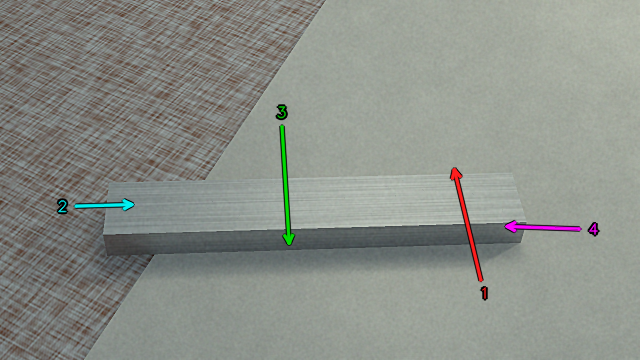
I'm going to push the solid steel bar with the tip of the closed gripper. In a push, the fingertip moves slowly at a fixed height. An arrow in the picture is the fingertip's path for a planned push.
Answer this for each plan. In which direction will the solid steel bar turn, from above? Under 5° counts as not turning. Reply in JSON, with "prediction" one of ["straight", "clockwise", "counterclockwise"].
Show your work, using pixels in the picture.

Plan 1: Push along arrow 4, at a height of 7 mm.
Center of mass: (315, 212)
Path: (579, 229) to (506, 226)
Looking along the push, its line passes 3 mm left of the center of mass.
That leaves almost no lever to turn it.
Answer: {"prediction": "straight"}
